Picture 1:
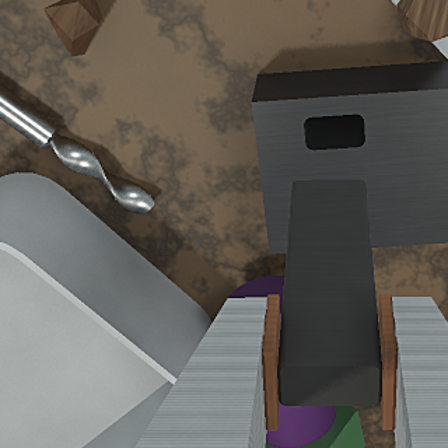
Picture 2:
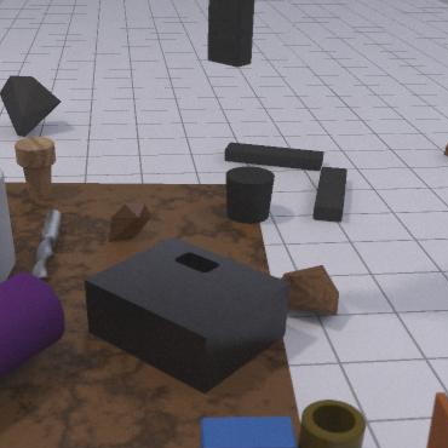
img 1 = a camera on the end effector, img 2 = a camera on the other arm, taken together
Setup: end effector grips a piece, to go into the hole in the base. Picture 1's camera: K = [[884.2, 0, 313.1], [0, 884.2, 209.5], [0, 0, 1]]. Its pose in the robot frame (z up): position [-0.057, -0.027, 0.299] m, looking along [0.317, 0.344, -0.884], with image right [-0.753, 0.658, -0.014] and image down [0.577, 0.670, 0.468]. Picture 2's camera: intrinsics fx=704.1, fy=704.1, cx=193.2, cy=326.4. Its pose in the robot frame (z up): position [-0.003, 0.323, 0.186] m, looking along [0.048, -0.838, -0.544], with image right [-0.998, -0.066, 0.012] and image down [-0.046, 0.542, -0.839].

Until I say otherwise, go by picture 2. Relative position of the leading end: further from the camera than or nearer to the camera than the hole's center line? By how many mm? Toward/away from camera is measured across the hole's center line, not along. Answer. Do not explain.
Further, 14 mm
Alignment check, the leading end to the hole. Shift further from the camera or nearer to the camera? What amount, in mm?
Nearer, 14 mm
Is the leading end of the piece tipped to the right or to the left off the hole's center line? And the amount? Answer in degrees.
0°
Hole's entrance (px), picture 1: (334, 132)
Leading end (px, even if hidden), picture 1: (329, 197)
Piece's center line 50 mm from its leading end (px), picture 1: (329, 329)
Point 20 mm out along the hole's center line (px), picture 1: (335, 159)
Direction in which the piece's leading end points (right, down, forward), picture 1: [0.01, -0.47, 0.88]
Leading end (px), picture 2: (229, 62)
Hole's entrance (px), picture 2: (196, 262)
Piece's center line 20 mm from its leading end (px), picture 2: (231, 5)
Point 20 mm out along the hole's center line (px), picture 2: (197, 219)
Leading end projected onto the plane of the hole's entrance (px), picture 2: (222, 247)
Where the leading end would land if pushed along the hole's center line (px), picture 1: (328, 77)
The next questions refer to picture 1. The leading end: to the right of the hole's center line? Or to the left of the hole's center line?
Left
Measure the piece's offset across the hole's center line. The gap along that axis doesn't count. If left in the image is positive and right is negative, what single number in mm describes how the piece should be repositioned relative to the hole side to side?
-2 mm
